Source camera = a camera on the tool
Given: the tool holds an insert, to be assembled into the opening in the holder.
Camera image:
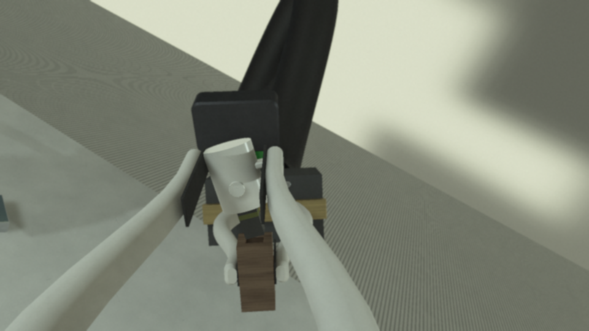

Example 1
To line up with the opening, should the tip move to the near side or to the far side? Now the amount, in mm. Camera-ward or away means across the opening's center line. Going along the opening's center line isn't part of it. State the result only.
19 mm to the far side
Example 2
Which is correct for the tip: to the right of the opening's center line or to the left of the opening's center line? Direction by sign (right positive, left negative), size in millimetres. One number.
0
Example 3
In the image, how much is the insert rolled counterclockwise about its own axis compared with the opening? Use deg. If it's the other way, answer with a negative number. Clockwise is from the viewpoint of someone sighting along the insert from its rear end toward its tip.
-1
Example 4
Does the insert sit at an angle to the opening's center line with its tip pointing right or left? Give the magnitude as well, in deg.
13° right
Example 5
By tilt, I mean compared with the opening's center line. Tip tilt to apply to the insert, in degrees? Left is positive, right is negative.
+13°
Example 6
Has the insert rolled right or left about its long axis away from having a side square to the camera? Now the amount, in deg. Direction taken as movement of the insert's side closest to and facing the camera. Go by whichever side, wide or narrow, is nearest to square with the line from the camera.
12° left
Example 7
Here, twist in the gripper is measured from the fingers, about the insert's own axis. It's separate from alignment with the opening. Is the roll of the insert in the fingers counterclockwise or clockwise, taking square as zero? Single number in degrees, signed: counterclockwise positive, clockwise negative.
0
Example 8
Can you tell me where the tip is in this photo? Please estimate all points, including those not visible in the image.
x=255, y=234
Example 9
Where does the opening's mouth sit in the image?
x=254, y=239
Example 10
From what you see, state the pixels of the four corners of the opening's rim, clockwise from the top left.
x=246, y=236, x=263, y=236, x=263, y=242, x=245, y=242
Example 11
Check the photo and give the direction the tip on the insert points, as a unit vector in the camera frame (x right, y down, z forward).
[0.26, 0.92, 0.30]
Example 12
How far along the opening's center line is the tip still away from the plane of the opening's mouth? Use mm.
12 mm
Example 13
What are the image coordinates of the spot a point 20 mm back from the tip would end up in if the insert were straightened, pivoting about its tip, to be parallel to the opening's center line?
x=252, y=182
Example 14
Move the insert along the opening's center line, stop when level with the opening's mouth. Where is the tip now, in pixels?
x=257, y=263
